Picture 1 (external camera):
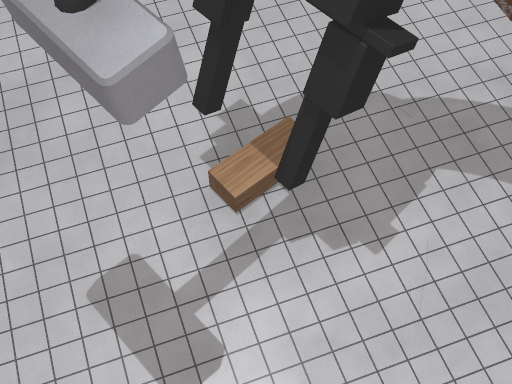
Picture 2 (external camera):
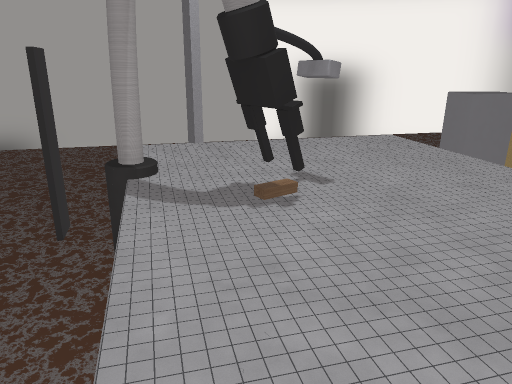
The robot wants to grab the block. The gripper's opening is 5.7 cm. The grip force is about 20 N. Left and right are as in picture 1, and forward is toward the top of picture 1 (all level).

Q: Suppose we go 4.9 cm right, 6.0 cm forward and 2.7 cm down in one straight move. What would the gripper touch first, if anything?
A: Nothing
